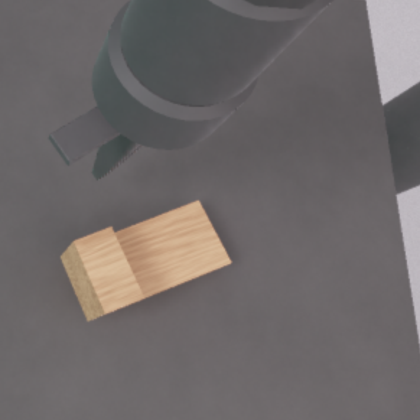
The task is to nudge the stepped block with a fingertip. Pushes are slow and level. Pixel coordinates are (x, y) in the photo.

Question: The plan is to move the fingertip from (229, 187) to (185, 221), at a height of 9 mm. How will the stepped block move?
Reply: It slides along with almost no turn.
